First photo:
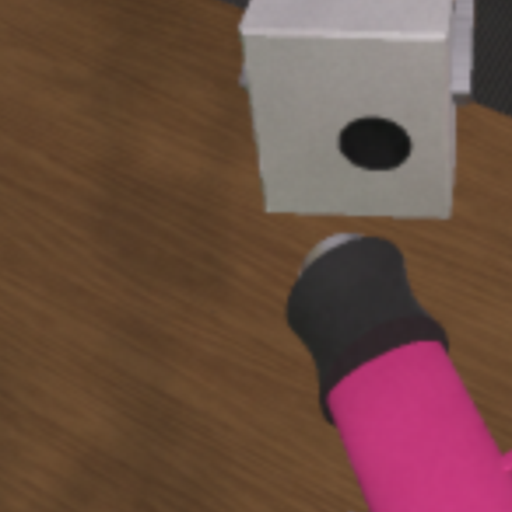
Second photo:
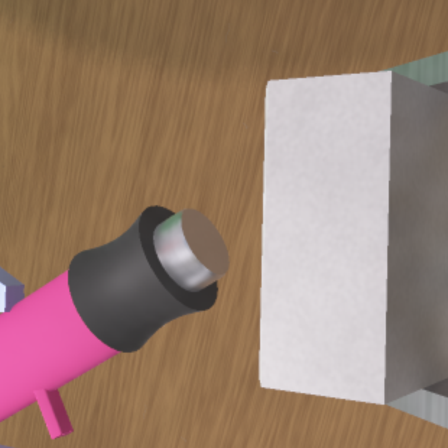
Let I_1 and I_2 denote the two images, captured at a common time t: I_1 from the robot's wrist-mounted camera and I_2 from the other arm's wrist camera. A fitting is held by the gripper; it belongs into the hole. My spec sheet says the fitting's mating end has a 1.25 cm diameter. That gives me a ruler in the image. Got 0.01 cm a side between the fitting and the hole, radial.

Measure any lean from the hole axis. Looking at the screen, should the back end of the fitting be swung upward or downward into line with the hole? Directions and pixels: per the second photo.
upward

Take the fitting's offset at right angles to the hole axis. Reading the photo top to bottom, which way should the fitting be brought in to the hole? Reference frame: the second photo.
Toward the bottom

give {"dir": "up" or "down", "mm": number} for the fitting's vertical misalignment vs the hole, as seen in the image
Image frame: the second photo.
{"dir": "up", "mm": 2.5}

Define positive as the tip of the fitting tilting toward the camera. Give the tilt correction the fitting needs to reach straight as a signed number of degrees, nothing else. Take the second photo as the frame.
4

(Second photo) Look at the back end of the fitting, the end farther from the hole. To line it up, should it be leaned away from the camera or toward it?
Away

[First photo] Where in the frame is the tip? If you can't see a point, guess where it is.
[335, 264]

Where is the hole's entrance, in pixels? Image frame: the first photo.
[374, 144]

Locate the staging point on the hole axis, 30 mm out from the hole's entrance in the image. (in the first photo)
[346, 292]

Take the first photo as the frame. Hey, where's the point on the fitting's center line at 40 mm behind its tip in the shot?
[445, 500]

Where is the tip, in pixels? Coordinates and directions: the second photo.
[205, 241]

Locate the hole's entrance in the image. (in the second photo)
[351, 264]

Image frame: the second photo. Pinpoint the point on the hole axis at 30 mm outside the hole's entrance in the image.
[184, 255]

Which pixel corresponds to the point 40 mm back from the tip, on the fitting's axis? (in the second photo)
[32, 348]

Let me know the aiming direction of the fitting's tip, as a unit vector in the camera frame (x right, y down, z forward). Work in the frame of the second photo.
[0.79, -0.48, -0.38]

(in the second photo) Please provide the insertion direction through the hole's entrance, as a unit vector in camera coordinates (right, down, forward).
[0.85, 0.02, -0.53]

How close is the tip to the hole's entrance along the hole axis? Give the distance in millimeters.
25.5 mm

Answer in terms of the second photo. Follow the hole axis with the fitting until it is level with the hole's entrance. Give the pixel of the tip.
[350, 246]

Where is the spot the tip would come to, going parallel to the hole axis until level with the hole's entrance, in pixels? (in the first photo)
[361, 142]

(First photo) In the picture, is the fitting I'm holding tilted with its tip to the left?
Yes

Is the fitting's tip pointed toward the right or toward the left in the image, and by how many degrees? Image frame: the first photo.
Toward the left, 28°
